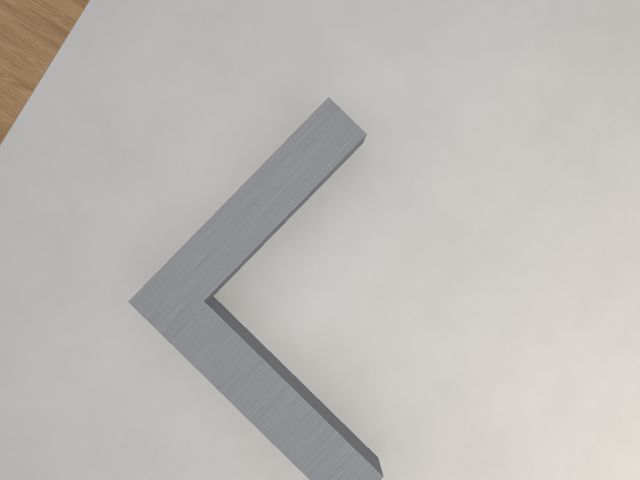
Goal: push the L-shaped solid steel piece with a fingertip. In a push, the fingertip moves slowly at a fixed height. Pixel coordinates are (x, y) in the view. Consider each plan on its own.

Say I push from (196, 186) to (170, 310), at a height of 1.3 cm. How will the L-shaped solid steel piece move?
It slides, and turns counterclockwise by about 10° (seen from above).

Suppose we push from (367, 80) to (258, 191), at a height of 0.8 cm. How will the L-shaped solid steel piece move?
It slides, and turns counterclockwise by about 20° (seen from above).

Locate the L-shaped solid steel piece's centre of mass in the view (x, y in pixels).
(262, 303)
